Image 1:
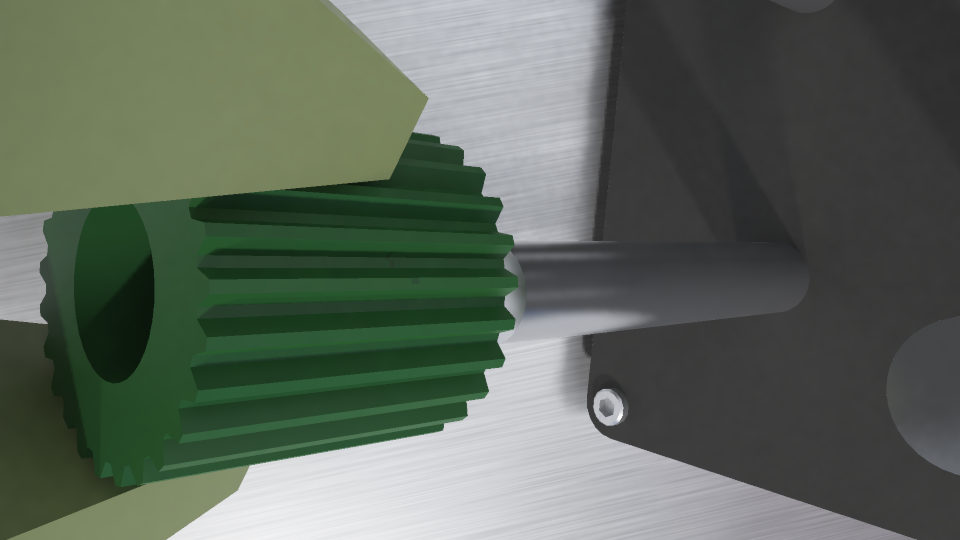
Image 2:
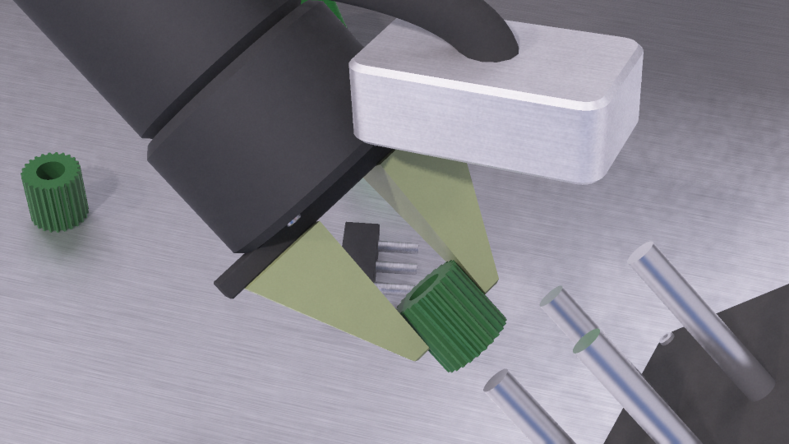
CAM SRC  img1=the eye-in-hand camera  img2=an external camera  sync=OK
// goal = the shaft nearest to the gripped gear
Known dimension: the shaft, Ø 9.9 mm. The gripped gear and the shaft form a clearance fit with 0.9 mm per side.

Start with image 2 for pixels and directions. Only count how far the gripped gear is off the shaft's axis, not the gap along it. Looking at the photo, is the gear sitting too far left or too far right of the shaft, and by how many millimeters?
Too far right, 3.1 mm
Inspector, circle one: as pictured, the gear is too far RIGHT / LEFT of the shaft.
Right
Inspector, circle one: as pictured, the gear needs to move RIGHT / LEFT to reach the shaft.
Left
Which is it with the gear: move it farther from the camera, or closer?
Move it farther from the camera, 1.2 mm.
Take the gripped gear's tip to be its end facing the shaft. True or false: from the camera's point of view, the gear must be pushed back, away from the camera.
True
